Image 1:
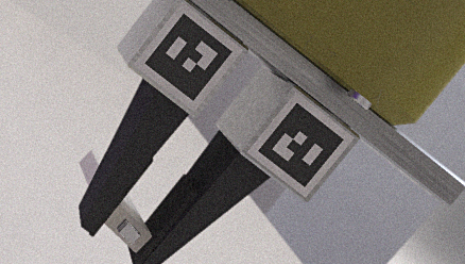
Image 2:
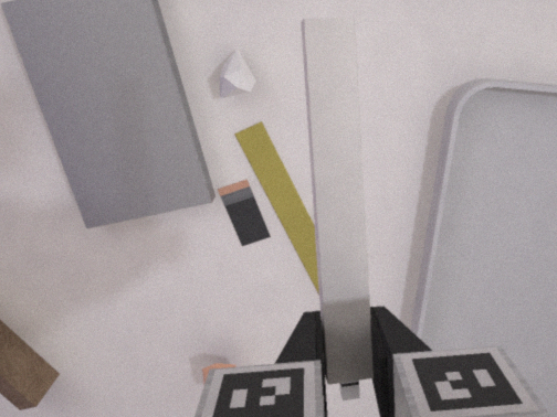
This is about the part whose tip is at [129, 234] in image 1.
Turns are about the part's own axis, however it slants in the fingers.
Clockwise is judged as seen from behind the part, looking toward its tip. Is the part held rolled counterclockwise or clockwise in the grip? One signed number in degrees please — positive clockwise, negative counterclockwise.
-7
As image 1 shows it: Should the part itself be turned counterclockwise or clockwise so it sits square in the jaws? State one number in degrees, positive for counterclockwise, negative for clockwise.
7
